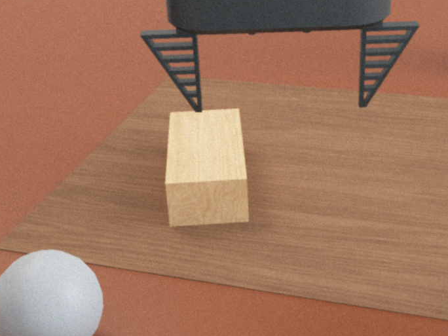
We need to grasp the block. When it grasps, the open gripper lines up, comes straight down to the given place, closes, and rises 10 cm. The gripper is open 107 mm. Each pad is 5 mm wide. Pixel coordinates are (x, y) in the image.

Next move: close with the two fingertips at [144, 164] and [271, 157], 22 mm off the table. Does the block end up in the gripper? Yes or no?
Yes
